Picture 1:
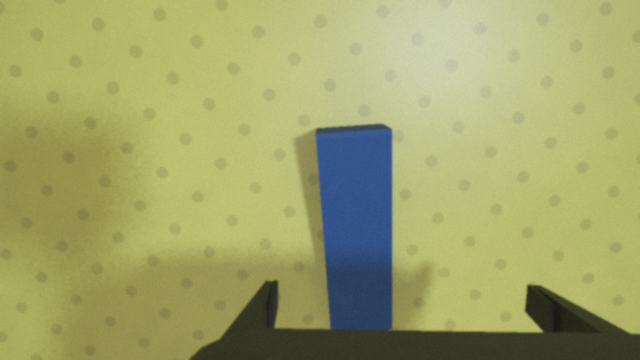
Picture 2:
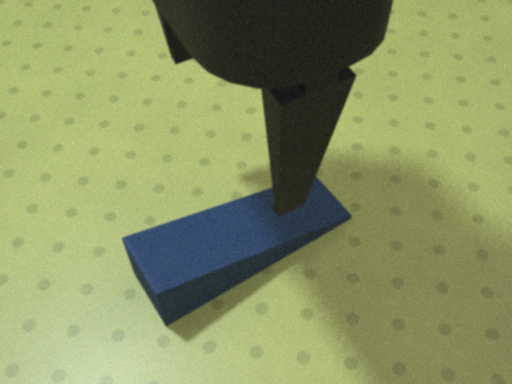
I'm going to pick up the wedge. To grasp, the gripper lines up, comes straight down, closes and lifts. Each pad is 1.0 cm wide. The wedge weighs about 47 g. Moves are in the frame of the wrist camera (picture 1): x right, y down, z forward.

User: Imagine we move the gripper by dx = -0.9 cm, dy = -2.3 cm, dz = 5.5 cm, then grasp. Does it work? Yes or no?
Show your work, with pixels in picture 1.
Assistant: Open fingertips: (269, 212) and (453, 215)
Their height above the table: 1.3 cm
Way in: clear.
The fingers overlap it by 0.9 cm from their tips.
Width at the pads: 3.0 cm
Once gripped, the pads press on it head-on.
Weight: about 47 g
Center of mass: (355, 208), 0.2 cm horizontally from the middle of where it's gripped
The pads can hold that.
Answer: Yes

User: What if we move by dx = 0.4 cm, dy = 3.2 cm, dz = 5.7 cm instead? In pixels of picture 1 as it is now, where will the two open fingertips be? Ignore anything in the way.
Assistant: (299, 335) and (480, 338)

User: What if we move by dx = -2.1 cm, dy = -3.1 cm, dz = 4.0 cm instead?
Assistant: (237, 196) and (434, 199)

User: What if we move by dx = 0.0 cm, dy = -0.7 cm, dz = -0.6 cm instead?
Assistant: (276, 275) and (533, 280)

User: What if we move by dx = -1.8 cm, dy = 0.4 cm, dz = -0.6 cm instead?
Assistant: (220, 311) and (477, 315)

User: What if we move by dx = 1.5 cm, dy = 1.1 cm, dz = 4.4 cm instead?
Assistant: (323, 295) and (516, 298)
